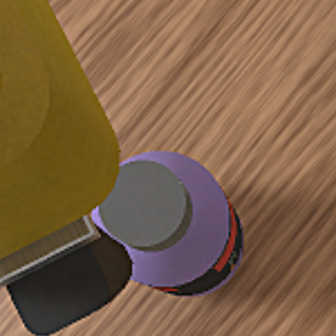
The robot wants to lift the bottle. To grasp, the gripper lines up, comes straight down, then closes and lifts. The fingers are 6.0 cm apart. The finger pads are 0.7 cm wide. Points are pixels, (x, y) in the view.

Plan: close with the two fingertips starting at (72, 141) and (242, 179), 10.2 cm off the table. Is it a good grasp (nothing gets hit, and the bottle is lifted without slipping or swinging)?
No
